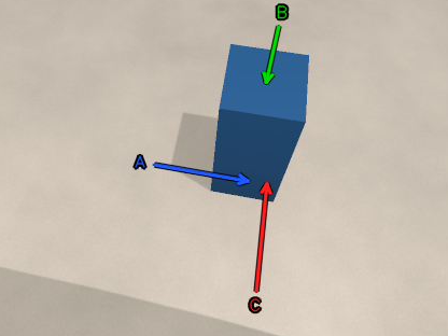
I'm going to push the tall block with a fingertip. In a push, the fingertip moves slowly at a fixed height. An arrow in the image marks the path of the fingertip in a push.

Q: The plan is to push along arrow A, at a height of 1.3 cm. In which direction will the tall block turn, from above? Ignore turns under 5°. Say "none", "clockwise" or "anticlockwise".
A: anticlockwise
